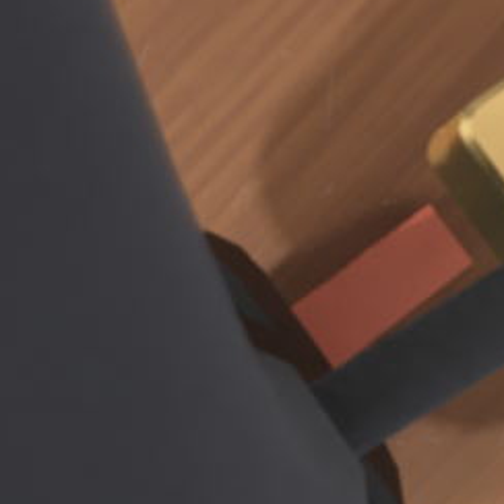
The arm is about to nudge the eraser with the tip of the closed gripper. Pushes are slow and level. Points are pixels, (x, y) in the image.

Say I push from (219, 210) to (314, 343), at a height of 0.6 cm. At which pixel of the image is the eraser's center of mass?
(379, 287)

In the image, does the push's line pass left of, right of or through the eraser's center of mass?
Left of it

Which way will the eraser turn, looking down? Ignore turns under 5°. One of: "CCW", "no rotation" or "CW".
CCW
